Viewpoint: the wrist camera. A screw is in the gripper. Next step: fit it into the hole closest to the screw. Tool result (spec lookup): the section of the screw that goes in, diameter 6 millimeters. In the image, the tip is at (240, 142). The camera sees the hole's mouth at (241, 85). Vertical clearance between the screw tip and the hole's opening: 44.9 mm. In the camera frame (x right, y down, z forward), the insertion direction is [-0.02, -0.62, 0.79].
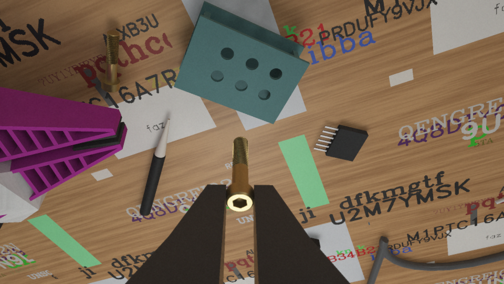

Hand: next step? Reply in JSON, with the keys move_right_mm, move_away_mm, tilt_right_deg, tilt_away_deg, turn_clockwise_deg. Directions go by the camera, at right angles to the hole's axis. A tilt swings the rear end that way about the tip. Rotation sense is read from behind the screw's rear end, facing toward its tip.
{"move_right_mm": 0.0, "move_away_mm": -0.1, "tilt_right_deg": 0, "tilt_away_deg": 0, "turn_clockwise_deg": 0}

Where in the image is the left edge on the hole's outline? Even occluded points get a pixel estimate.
(235, 85)

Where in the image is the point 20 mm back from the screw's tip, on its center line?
(240, 177)

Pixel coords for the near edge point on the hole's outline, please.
(241, 80)

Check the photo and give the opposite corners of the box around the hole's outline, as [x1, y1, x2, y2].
[235, 80, 247, 91]

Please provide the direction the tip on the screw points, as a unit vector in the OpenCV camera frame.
[-0.02, -0.62, 0.79]

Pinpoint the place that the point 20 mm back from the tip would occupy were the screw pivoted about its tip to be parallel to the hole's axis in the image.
(240, 177)

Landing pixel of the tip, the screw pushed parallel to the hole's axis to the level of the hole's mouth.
(241, 85)
